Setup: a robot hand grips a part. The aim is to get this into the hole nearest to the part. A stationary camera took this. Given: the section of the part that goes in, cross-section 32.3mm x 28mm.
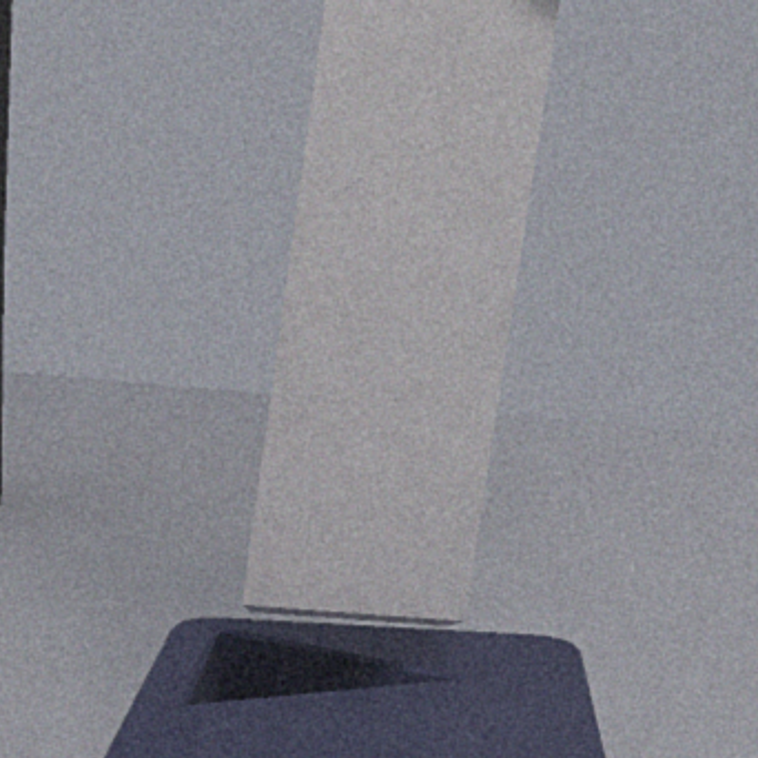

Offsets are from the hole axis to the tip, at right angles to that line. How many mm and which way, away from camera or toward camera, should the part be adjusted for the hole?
2 mm away from the camera.
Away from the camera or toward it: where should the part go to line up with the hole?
Away from it
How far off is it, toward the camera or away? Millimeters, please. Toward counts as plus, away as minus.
+2 mm
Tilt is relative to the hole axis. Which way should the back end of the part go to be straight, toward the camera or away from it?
Toward the camera, by 6°.
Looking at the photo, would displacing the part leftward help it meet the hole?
Yes
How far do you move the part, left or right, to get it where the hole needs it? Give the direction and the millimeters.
4 mm left
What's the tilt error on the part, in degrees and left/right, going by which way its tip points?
6° left
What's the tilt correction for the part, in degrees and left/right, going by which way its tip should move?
6° right
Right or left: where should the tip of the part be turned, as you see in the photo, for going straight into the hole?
right
